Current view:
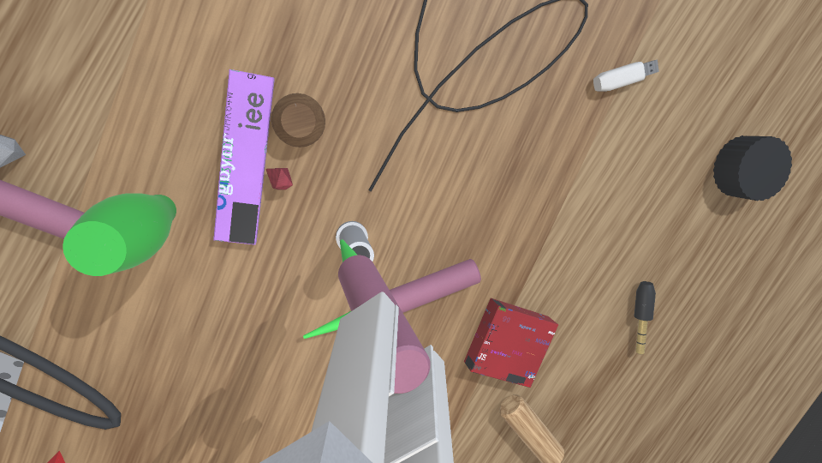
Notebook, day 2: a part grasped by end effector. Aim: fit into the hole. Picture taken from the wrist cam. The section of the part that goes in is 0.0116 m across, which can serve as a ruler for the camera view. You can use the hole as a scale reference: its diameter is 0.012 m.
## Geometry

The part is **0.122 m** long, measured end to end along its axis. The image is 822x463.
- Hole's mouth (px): (359, 256)
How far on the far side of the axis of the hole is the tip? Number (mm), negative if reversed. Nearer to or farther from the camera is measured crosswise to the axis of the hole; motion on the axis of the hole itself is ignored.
-12
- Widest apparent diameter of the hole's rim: 22 px
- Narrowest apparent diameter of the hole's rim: 21 px
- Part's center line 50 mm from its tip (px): (359, 278)
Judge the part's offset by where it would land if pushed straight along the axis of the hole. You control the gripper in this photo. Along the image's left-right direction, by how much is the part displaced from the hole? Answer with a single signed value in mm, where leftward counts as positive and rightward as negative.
+6 mm
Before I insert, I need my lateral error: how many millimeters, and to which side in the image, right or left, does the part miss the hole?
6 mm, left
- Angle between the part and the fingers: 18 degrees
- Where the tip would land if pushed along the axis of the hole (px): (341, 240)
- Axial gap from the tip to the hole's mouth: 2 mm
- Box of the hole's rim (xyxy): [348, 245, 370, 266]
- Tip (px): (341, 241)
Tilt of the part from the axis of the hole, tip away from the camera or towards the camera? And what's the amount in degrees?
Towards, 7 degrees
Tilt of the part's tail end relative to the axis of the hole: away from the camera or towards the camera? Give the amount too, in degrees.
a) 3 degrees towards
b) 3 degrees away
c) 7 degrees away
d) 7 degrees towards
c
